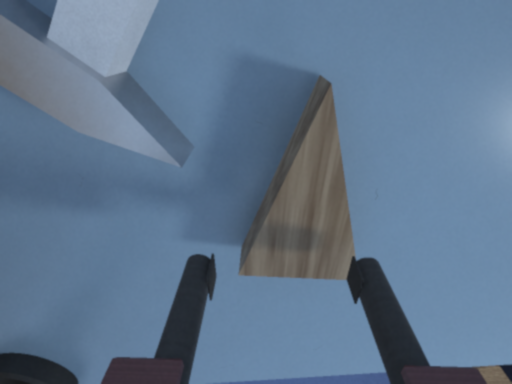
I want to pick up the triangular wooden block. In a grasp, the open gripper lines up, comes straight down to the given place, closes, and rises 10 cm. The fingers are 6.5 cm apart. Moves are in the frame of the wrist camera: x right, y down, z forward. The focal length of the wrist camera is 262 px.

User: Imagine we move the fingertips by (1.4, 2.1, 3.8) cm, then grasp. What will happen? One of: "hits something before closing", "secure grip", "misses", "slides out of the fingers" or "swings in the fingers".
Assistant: misses

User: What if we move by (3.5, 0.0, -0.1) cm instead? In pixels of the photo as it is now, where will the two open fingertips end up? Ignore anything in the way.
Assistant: (286, 265) and (421, 268)

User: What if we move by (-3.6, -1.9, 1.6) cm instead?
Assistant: (155, 222) and (273, 224)

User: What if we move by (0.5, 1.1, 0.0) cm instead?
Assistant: (226, 286) and (359, 289)

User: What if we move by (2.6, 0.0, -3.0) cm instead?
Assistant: (271, 287) and (446, 291)
